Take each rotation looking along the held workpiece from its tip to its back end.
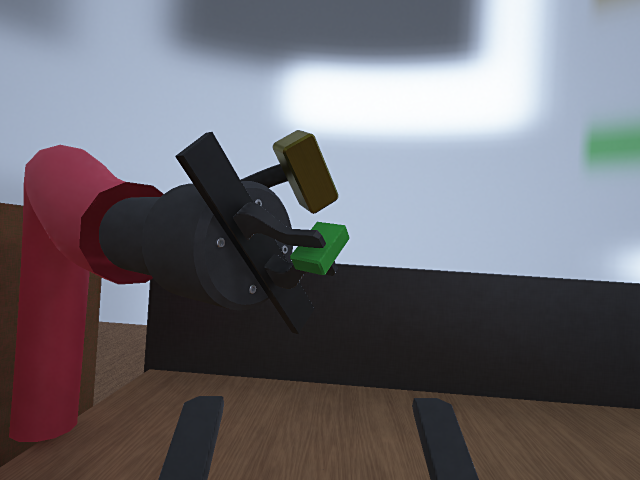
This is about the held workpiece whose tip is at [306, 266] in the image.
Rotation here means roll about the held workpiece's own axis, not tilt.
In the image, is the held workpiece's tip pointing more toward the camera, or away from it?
Toward
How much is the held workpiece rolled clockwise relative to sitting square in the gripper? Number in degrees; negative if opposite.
5
